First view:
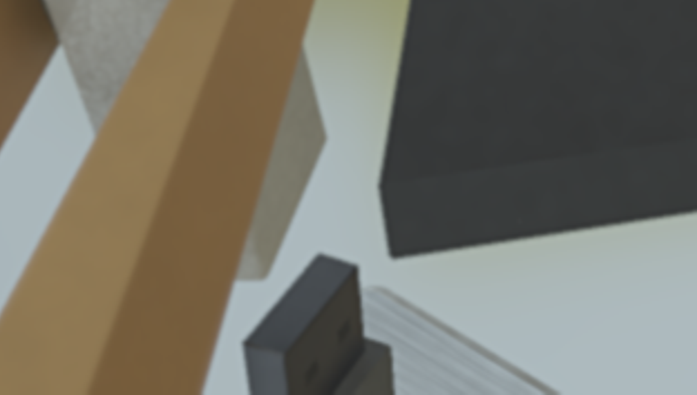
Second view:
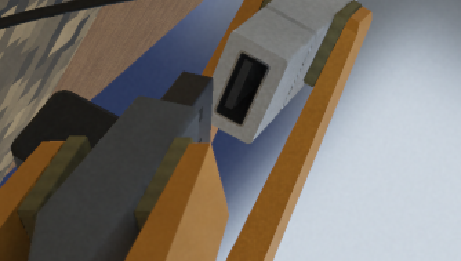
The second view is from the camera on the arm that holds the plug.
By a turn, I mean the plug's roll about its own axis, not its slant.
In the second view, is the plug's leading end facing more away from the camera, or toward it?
Away

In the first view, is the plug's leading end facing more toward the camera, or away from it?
Toward

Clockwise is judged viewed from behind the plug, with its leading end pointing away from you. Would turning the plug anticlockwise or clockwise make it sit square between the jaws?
Anticlockwise
